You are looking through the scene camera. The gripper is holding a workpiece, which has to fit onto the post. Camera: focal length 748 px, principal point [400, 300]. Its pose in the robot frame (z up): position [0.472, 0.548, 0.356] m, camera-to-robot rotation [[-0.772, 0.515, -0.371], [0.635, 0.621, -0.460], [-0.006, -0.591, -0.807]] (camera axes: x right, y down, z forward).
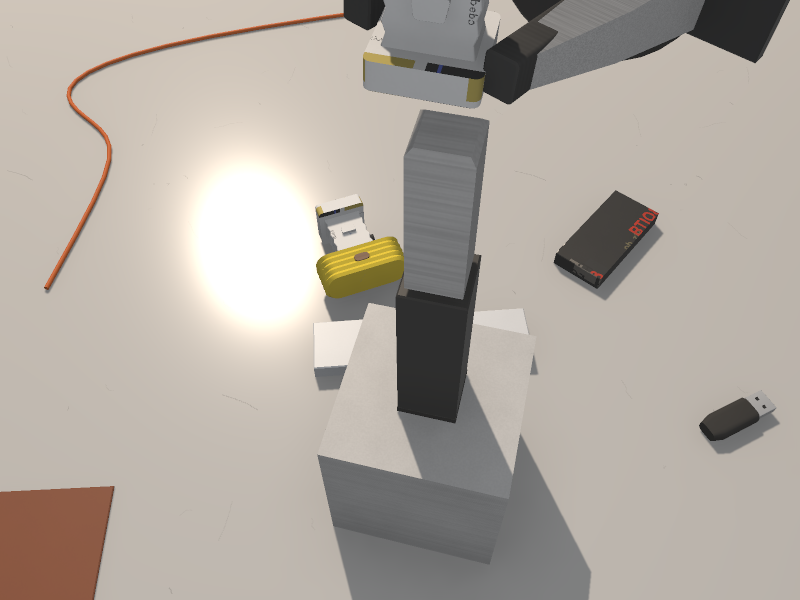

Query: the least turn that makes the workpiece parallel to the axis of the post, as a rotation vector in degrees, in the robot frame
[0, 3, 0]
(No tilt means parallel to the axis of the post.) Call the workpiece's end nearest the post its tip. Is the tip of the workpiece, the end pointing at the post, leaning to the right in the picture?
No
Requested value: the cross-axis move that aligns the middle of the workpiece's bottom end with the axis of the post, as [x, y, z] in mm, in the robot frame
[-4.6, 2.1, 0.0]
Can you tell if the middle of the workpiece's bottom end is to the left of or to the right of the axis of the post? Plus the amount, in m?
Left, 0.0048 m
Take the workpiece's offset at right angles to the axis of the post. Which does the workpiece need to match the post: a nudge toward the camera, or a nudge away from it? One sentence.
It needs a nudge away from the camera.
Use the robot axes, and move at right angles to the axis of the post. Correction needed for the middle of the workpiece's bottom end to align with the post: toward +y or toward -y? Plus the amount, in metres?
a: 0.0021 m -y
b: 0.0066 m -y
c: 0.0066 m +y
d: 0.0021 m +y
d
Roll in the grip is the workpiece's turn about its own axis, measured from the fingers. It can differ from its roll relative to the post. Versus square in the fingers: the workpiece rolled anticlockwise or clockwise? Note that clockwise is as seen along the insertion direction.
Anticlockwise
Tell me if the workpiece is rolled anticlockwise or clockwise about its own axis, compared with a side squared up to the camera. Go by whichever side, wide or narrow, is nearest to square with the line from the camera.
Clockwise
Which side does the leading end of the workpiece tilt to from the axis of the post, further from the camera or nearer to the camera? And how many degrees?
Nearer, 1°
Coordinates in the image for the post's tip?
[447, 132]
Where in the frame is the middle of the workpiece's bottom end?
[431, 65]
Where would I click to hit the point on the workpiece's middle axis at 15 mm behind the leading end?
[436, 8]
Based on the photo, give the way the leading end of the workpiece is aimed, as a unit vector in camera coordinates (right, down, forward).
[-0.03, 0.61, 0.79]
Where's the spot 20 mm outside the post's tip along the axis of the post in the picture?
[451, 69]
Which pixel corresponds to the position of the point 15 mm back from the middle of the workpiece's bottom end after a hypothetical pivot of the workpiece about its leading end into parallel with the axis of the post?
[433, 9]
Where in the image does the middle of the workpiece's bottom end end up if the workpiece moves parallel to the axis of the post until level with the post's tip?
[429, 136]
